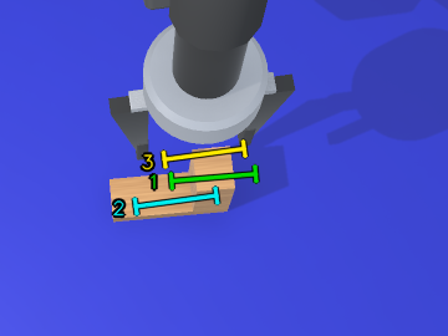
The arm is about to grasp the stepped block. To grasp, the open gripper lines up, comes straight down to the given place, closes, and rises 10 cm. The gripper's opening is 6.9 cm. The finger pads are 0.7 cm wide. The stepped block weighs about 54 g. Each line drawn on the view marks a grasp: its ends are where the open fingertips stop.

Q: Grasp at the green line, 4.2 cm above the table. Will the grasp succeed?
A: Yes
